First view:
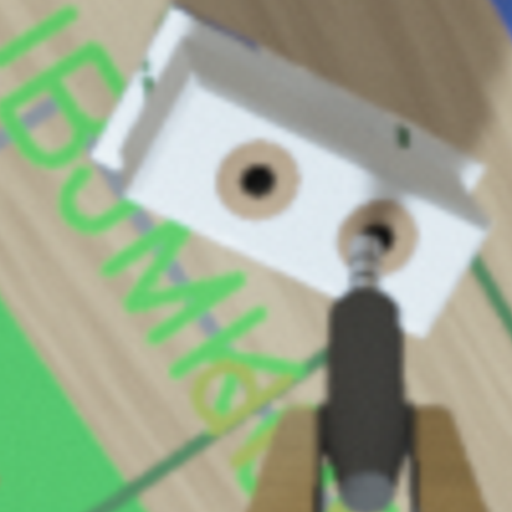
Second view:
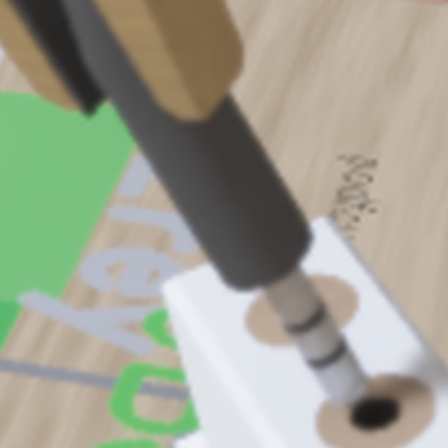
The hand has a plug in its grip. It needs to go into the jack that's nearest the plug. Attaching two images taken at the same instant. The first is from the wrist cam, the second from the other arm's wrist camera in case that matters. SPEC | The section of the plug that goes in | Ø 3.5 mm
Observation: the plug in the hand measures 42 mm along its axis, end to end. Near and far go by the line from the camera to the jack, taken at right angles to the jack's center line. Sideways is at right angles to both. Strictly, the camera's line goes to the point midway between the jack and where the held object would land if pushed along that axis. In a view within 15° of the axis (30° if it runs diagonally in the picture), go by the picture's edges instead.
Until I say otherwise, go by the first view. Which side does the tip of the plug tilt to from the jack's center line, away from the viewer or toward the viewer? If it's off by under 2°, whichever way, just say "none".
Toward
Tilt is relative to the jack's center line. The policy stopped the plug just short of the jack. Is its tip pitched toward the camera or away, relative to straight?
Its tip is pitched toward the camera.
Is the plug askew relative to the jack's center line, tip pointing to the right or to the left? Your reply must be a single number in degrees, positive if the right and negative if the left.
+13
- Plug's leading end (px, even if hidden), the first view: [364, 246]
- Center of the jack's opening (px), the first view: [377, 239]
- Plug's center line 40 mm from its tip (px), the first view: [366, 481]
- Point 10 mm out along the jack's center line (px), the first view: [395, 273]
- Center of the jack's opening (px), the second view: [375, 414]
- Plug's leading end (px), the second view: [351, 393]
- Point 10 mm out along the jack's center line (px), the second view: [347, 304]
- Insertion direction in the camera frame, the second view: [0.24, 0.90, 0.36]
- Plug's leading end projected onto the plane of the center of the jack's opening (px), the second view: [355, 409]
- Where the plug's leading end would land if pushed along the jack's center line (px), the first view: [361, 241]
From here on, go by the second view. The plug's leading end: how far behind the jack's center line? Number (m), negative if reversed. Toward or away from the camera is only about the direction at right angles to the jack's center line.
+0.001
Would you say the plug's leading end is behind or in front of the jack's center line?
Behind
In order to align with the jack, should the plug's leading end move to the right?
Yes
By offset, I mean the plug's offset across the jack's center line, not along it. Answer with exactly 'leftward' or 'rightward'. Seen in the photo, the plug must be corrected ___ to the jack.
rightward
